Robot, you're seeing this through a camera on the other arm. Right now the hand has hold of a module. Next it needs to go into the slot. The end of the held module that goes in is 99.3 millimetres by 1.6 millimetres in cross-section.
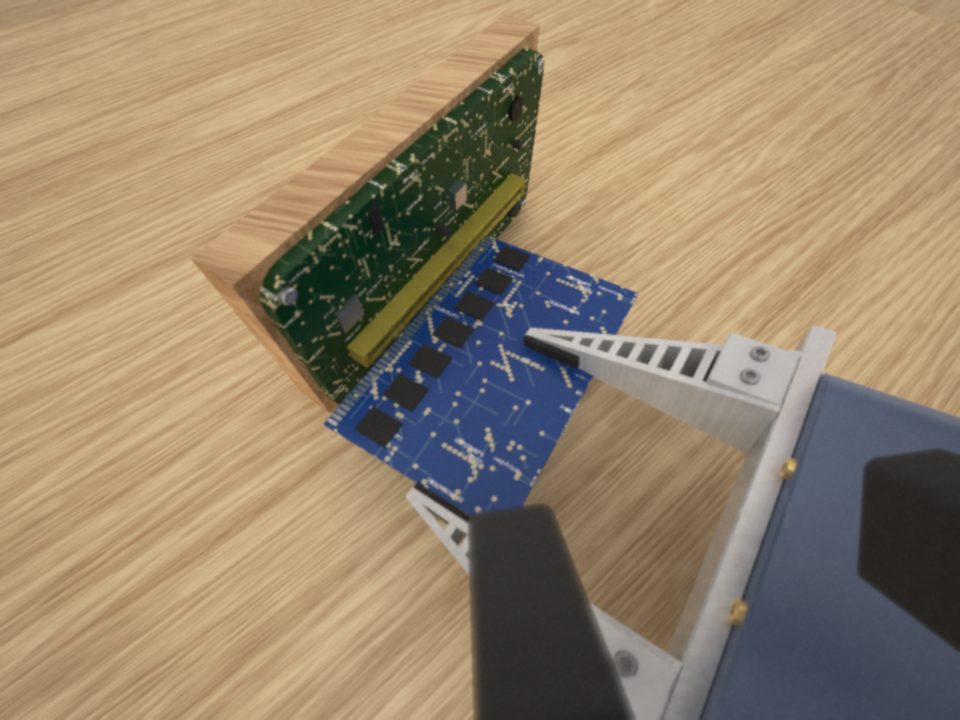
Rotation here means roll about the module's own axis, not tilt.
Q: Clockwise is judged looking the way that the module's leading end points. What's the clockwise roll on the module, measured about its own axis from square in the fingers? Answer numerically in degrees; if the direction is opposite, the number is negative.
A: 3
